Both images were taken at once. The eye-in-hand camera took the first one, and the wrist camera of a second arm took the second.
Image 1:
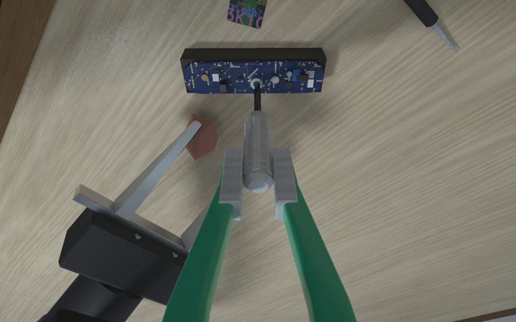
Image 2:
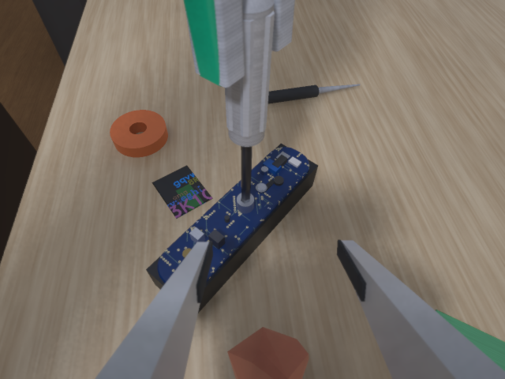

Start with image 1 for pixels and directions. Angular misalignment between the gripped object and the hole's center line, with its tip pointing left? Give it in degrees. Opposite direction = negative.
0
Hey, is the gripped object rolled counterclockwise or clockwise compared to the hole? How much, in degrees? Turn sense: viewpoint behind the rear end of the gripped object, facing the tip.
Hard to tell from this view: somewhere between 12° clockwise and 16° counterclockwise. A closer look or another angle would help.
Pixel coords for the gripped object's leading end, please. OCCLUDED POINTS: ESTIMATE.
[257, 84]
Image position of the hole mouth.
[256, 84]
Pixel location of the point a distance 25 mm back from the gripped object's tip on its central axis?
[257, 100]
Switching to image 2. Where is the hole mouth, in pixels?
[245, 199]
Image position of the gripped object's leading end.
[246, 196]
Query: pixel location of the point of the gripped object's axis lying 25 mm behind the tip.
[246, 170]
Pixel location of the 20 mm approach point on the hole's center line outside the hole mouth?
[245, 178]
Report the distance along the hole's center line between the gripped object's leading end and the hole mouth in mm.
2 mm
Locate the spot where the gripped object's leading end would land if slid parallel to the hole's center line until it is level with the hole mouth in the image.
[246, 198]
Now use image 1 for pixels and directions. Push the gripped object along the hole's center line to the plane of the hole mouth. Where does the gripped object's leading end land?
[257, 83]
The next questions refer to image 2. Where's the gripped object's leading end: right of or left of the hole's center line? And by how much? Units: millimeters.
0 mm
